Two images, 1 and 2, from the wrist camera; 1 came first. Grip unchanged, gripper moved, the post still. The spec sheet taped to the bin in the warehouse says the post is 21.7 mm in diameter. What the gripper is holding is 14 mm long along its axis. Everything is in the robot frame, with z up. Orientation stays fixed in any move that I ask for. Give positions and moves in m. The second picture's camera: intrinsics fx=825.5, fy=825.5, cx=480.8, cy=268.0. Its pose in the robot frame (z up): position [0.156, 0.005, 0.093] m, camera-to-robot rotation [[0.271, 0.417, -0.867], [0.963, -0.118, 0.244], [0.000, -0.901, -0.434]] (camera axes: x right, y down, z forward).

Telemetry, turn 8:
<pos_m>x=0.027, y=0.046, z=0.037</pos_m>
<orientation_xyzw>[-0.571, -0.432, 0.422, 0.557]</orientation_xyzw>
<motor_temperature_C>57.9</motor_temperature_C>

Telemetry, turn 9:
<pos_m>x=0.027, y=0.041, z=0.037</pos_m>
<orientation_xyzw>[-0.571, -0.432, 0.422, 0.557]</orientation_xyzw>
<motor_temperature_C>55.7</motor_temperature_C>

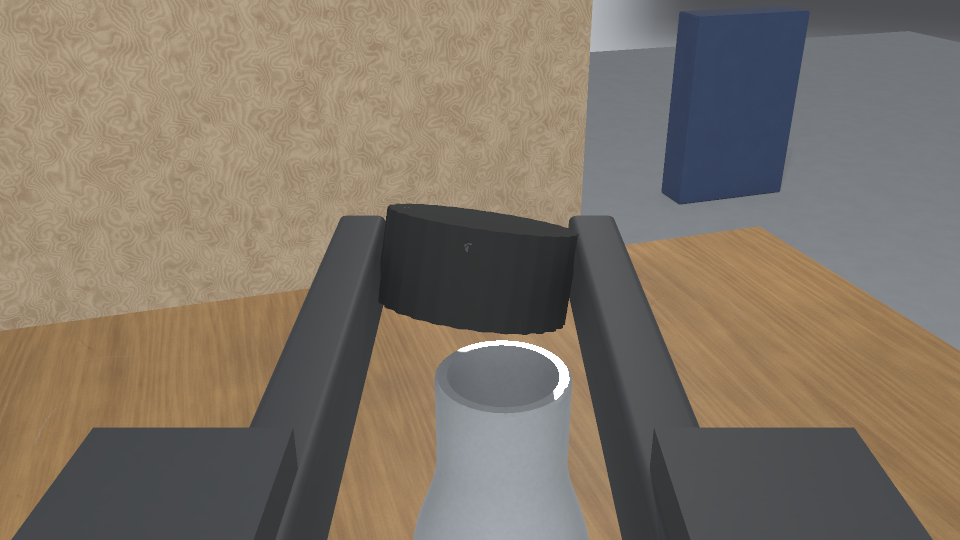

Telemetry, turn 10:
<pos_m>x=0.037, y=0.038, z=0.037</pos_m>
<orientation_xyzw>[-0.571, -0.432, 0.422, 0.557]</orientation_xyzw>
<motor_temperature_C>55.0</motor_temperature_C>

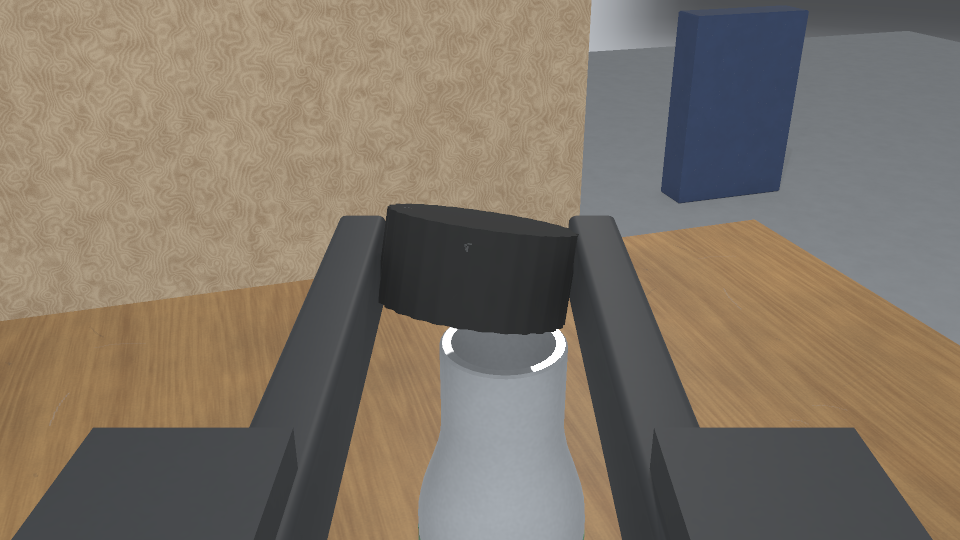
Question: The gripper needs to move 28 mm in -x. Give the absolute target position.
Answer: x=0.009, y=0.038, z=0.037
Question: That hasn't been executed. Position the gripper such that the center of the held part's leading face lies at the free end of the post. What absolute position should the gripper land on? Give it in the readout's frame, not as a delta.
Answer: x=0.032, y=0.045, z=0.027
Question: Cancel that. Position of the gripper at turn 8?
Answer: x=0.027, y=0.046, z=0.037
